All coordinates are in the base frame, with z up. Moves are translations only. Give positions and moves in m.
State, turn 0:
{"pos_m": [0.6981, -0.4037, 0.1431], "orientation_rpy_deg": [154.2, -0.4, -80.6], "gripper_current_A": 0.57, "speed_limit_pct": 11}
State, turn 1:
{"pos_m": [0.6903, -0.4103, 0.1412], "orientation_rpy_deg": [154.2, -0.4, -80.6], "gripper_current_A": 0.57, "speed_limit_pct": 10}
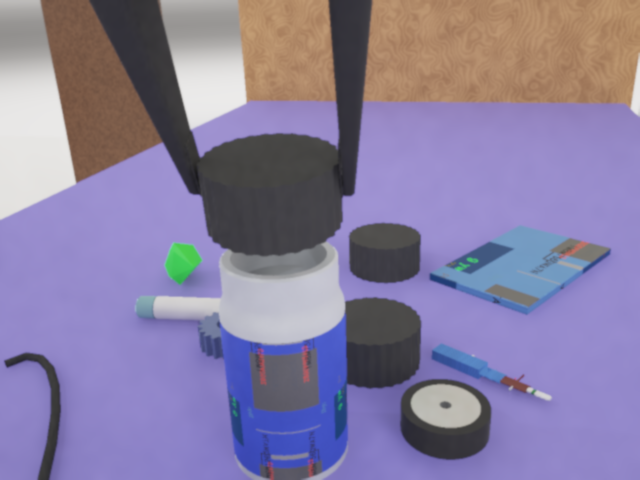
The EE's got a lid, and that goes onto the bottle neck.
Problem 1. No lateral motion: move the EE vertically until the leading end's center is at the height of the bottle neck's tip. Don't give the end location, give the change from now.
[0.0000, 0.0000, -0.0175]
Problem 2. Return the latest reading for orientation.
[154.2, -0.4, -80.6]
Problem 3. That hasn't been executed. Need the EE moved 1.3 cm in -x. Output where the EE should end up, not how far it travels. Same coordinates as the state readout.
[0.6773, -0.4103, 0.1412]
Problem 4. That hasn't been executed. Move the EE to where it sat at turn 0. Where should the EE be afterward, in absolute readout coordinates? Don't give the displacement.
[0.6981, -0.4037, 0.1431]
